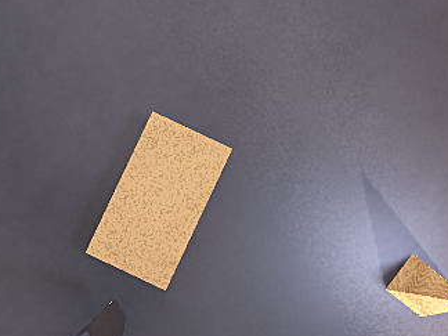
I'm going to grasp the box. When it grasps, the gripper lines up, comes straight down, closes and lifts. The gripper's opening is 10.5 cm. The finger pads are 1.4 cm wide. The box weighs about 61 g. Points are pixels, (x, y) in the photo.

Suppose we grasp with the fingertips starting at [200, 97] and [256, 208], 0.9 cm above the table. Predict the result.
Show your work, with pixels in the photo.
Way in: clear.
The fingers overlap it by 2.0 cm from their tips.
They only catch its edge, so the first finger pushes it aside.
Answer: A finger catches its edge, and pushes it aside.
